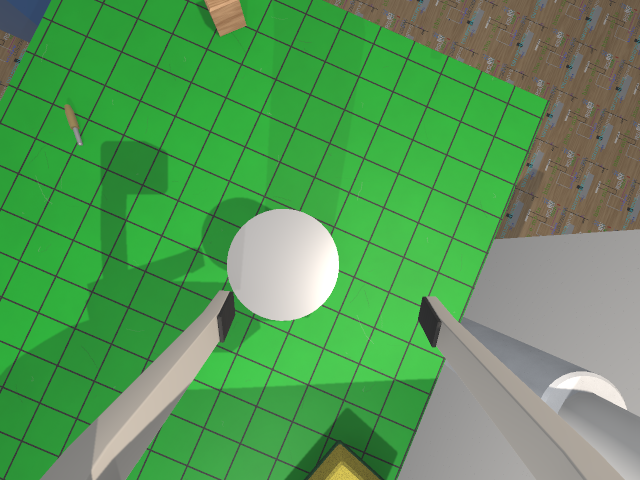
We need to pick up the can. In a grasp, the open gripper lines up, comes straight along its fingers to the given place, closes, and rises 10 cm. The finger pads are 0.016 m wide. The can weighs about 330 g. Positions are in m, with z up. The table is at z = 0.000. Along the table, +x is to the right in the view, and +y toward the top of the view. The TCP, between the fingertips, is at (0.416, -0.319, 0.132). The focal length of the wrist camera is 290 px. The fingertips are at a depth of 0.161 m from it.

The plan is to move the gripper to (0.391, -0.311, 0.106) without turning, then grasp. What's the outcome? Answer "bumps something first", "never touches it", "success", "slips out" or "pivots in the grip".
success

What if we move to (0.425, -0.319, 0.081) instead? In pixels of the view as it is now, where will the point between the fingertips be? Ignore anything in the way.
(336, 292)

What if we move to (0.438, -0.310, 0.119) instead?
(363, 286)

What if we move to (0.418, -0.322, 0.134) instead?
(331, 312)

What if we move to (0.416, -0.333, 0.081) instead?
(324, 311)
